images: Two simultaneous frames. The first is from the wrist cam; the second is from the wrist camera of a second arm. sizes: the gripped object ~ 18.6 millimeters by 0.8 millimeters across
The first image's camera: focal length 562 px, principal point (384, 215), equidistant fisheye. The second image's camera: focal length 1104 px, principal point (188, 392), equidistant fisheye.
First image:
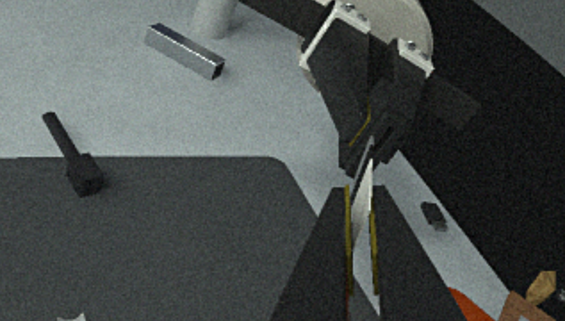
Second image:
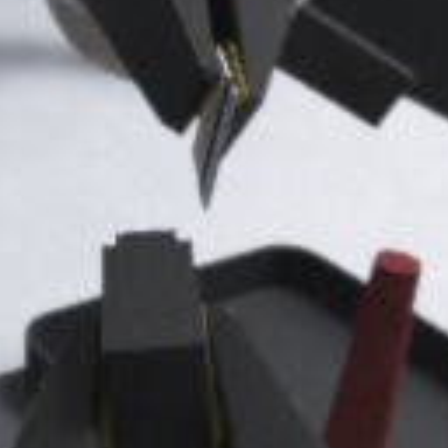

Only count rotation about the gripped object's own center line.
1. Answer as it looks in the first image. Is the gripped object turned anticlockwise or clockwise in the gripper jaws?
clockwise
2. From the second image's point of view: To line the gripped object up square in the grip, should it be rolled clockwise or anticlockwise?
clockwise
